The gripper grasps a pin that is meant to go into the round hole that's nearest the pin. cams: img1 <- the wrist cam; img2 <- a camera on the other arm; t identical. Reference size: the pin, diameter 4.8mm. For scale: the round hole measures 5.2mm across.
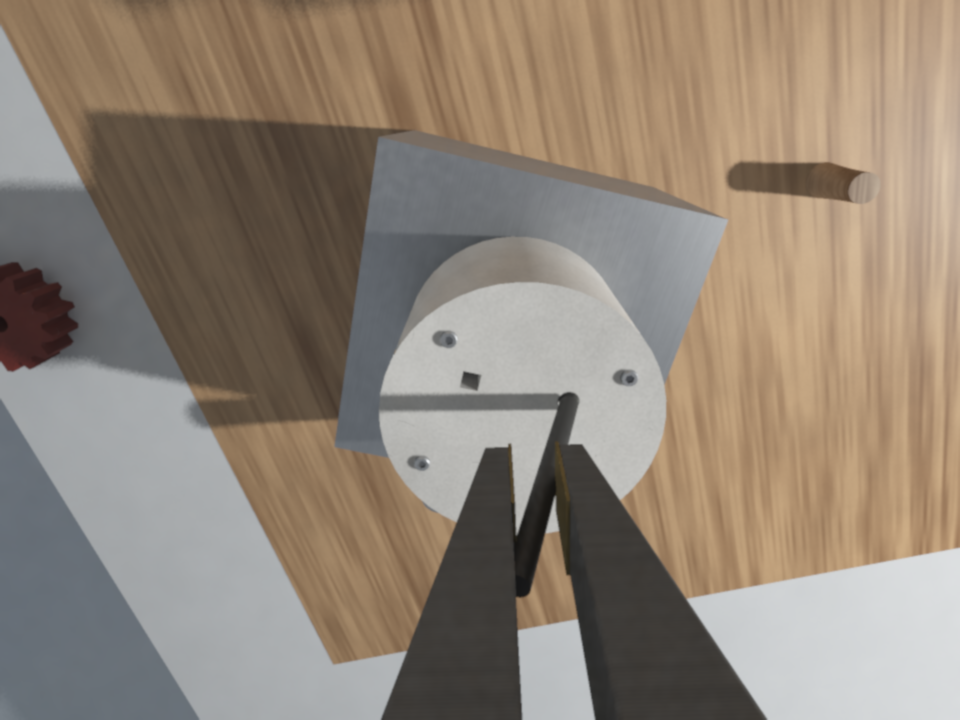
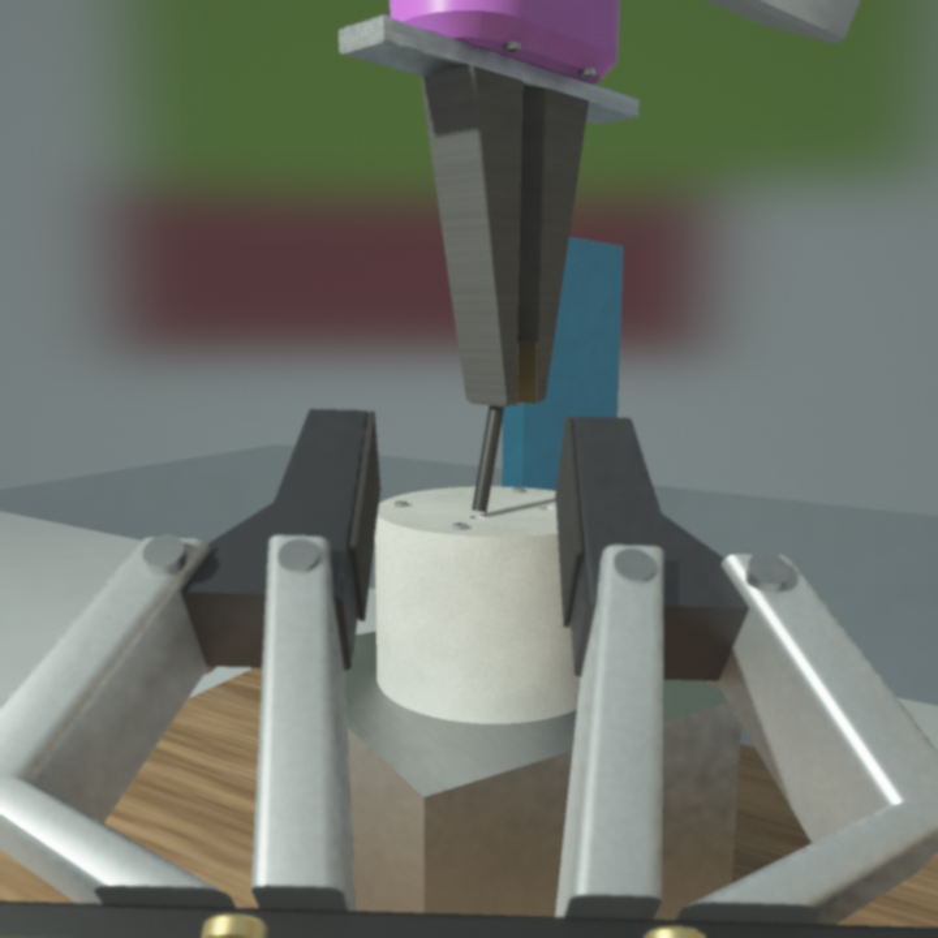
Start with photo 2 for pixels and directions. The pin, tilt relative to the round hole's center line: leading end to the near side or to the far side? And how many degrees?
near side, 12°

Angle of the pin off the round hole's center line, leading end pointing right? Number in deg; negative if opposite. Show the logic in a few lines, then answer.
Leading end at [479, 511]
30 mm back along its center line: [495, 413]
If it were straight, that would be at [479, 412]
The difference has a component of 15.9 px right
At about 3.33 px/mm, that's 15.9 / 3.33 = 4.8 mm
Its back end leans asin(4.8 / 30) = 9° that way, so its leading end points left
Answer: -9

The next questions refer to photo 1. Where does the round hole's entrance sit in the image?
[568, 401]

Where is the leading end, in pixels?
[568, 404]

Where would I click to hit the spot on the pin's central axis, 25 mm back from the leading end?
[552, 459]

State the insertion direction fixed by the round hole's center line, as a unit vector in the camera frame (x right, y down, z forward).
[0.02, -0.39, 0.92]

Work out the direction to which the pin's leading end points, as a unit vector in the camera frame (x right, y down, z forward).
[0.27, -0.40, 0.87]

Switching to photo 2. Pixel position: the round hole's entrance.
[478, 516]

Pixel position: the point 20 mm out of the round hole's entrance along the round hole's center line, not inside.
[479, 451]

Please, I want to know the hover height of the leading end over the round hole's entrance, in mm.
1.7 mm

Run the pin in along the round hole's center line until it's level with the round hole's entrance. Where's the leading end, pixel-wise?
[479, 516]

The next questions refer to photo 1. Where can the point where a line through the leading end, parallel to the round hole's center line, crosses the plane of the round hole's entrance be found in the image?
[567, 401]
